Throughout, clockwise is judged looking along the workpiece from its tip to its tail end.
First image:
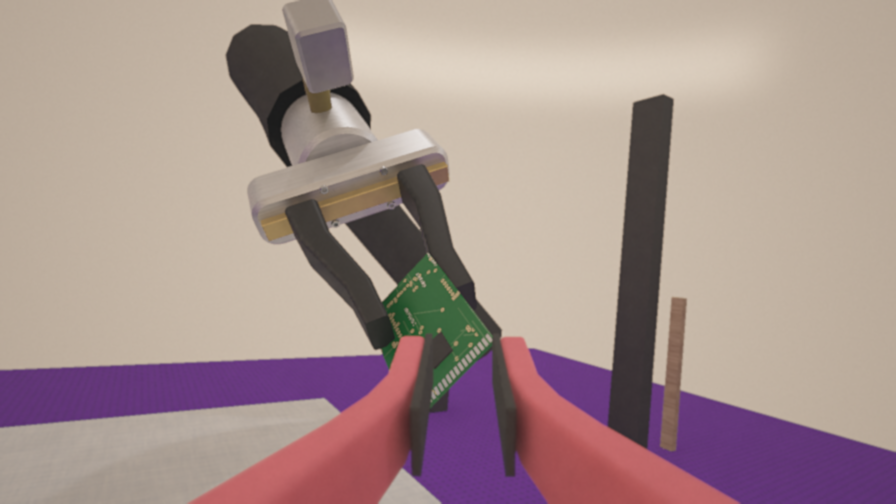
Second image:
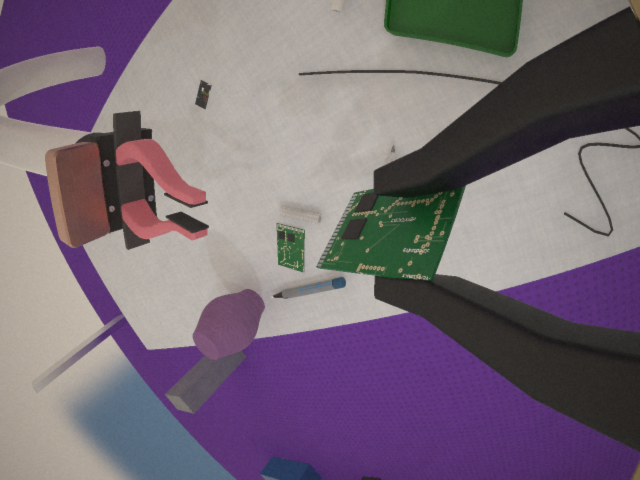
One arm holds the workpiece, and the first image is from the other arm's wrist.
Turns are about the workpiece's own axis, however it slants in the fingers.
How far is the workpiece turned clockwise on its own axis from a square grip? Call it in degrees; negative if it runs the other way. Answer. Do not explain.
-32
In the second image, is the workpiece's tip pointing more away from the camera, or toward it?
Away
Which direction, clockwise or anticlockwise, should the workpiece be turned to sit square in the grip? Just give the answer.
Clockwise
